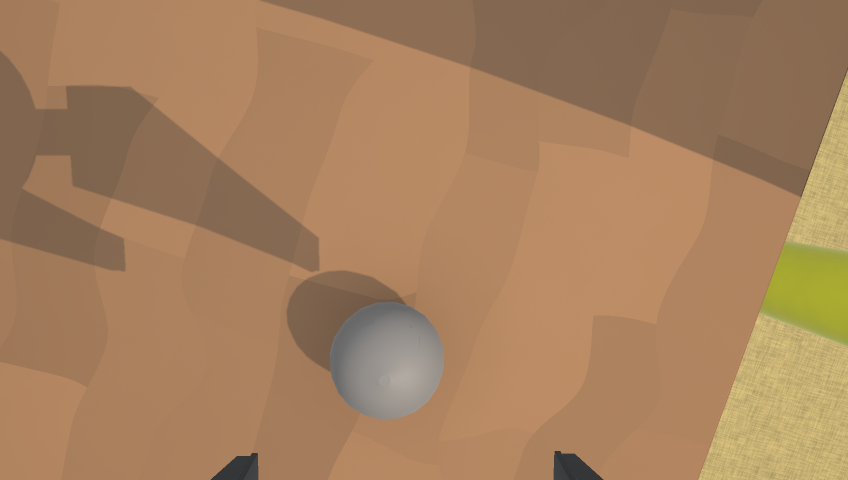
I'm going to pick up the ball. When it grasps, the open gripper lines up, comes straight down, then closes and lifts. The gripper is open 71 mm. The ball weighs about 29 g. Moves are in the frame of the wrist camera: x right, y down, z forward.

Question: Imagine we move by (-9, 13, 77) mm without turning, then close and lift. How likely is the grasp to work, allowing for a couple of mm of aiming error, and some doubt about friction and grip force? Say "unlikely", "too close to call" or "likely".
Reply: too close to call
